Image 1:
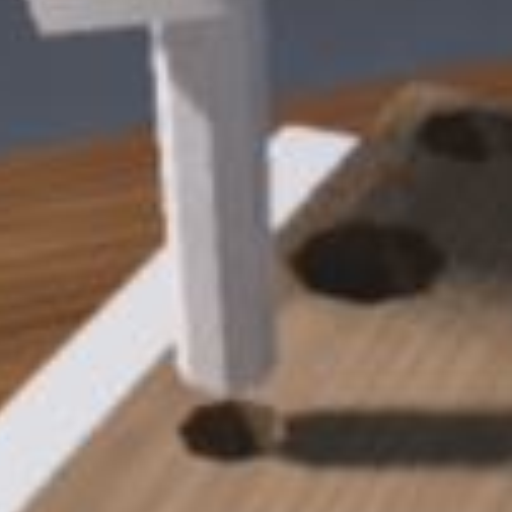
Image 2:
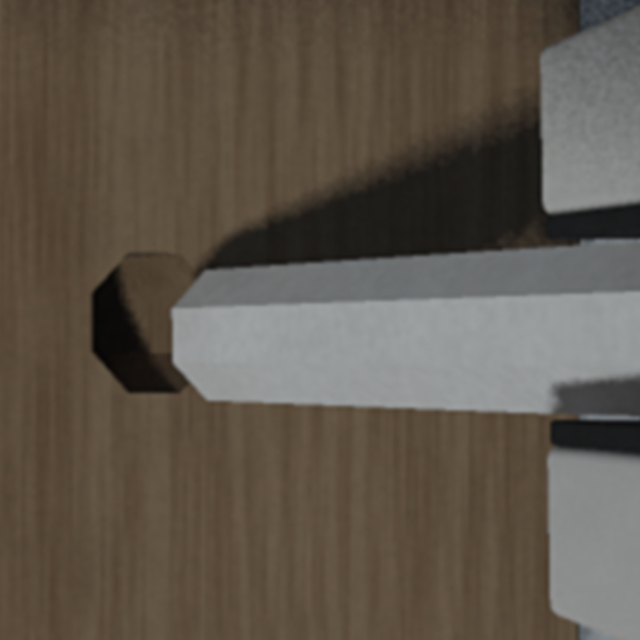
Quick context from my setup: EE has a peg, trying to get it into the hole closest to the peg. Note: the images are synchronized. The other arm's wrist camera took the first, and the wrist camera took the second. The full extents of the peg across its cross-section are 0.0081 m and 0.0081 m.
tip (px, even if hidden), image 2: (224, 335)
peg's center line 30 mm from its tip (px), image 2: (578, 330)
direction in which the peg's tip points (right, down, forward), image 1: [0.00, 0.86, 0.52]

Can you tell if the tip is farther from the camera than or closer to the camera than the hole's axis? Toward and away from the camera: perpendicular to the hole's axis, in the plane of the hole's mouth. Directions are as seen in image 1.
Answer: closer
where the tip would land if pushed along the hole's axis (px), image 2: (161, 335)
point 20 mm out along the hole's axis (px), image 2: (346, 318)
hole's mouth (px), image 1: (231, 430)
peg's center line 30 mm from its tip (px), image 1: (210, 56)
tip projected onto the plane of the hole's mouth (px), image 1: (232, 436)
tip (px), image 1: (228, 370)
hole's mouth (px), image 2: (154, 323)
